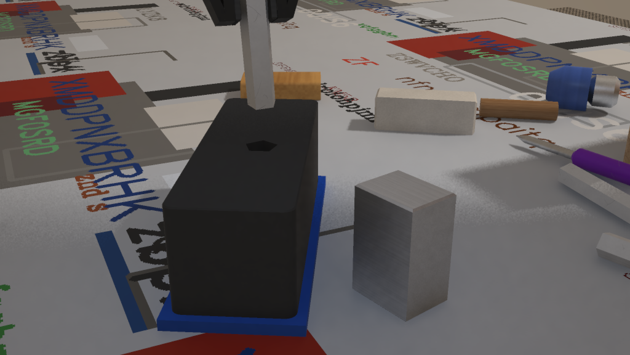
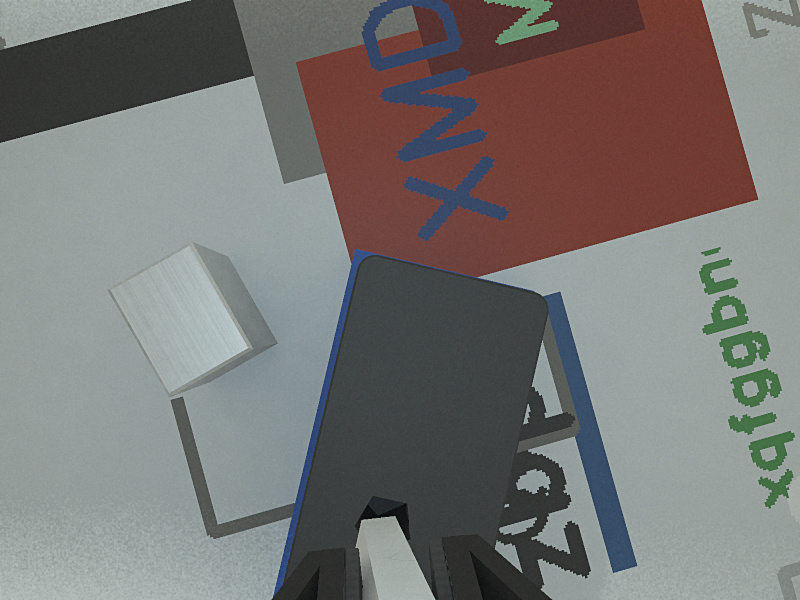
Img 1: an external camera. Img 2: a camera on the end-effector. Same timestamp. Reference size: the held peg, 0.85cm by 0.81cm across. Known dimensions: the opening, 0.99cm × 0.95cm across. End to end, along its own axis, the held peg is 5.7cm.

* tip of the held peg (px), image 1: [262, 104]
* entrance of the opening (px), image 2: [384, 523]
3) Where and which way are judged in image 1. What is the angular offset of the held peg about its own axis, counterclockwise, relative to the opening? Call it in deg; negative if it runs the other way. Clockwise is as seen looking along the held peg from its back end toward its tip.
18.5
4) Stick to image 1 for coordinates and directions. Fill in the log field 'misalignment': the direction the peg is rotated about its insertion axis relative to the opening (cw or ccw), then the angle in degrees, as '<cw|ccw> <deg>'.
ccw 18.5
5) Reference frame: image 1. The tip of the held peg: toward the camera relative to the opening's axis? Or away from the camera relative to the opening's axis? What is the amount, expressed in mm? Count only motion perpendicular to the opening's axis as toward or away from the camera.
toward, 0.7 mm
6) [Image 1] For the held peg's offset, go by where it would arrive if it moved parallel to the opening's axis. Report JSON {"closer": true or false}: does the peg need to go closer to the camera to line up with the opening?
{"closer": false}
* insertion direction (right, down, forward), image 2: [-0.03, 0.03, 1.00]
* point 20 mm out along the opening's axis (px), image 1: [259, 82]
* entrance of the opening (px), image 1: [261, 146]
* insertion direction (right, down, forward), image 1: [0.00, 0.92, 0.40]
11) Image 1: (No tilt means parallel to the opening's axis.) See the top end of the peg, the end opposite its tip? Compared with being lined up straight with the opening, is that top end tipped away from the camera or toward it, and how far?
Toward the camera, 5.2 degrees.
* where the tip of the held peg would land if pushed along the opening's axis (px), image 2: [380, 518]
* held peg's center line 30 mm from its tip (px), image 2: [396, 593]
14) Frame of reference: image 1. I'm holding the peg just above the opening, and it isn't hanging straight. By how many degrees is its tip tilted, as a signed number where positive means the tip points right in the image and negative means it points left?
2.9°
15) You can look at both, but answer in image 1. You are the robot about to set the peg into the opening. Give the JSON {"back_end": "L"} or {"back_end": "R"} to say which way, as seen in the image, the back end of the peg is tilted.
{"back_end": "L"}
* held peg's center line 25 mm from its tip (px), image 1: [255, 21]
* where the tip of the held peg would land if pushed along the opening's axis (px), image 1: [263, 146]
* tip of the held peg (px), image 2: [380, 541]
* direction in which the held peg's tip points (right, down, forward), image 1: [0.04, 0.87, 0.48]
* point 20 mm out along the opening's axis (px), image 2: [385, 559]
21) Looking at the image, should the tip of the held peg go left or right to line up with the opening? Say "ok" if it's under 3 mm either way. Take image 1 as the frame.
ok
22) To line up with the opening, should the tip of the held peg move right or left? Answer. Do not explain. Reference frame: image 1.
left
